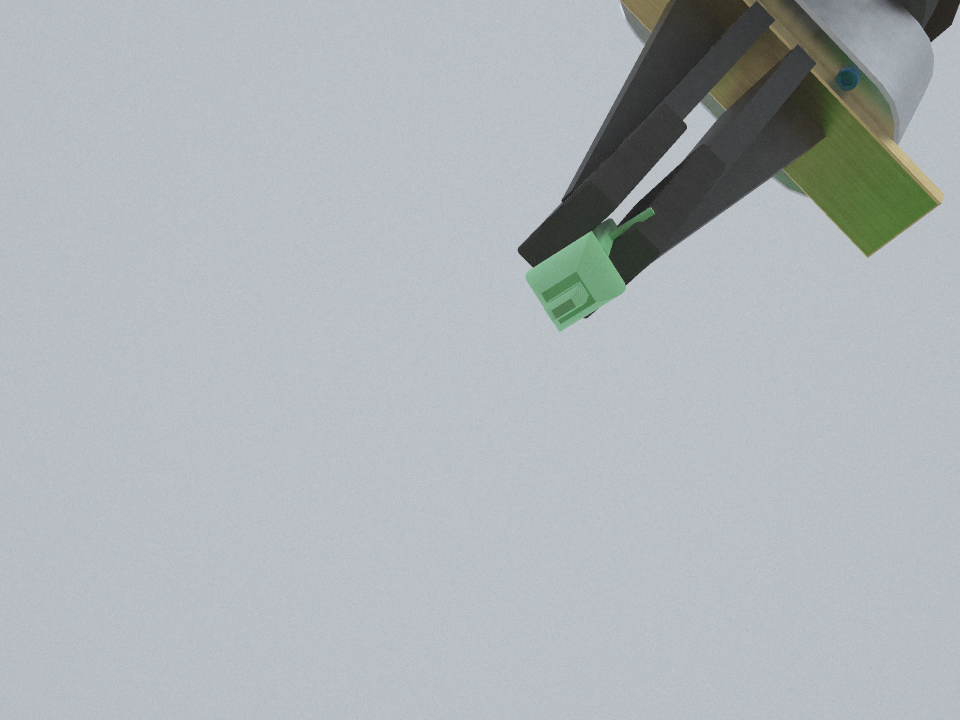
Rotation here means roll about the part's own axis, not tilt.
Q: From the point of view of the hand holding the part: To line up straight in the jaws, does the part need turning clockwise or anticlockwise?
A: clockwise

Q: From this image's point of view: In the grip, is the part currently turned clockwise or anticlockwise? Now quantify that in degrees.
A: 12° clockwise

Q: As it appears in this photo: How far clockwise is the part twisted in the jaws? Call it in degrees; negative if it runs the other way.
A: 12

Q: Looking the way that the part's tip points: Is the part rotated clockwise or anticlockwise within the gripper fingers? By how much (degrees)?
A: 12° anticlockwise
